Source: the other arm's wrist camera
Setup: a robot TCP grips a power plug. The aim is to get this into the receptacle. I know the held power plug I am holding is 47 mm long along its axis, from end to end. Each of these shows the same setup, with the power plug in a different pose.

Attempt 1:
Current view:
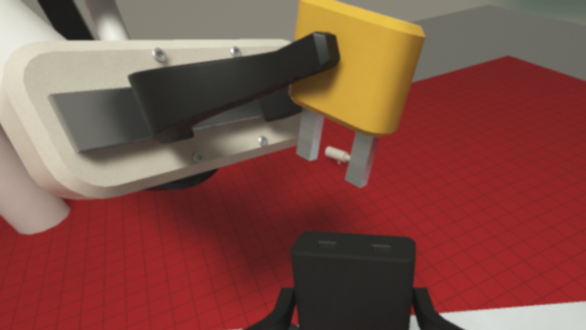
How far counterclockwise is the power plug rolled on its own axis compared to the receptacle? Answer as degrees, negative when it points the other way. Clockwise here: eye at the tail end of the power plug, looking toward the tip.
-26
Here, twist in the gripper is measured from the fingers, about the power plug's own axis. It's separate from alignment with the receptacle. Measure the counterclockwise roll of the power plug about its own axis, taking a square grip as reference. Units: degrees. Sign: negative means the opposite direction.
3
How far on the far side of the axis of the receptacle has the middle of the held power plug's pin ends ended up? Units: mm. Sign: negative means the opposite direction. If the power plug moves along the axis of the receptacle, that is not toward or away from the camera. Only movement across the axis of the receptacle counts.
-1
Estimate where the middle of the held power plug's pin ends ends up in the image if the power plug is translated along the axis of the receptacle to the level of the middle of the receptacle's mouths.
(333, 248)

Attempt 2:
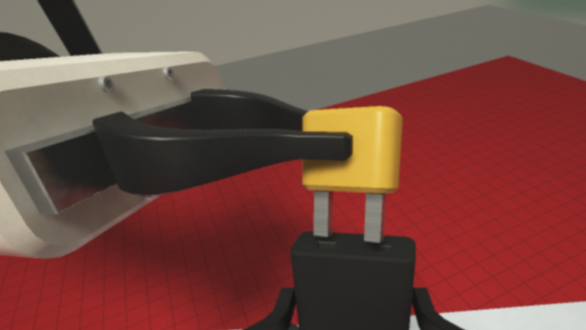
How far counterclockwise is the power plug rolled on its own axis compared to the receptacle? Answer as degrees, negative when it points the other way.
-16
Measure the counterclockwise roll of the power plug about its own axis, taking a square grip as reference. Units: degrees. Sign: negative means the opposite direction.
-16
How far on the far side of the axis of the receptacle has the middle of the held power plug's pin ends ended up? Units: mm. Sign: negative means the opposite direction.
0
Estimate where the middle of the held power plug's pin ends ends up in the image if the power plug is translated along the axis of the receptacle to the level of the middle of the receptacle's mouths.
(347, 246)
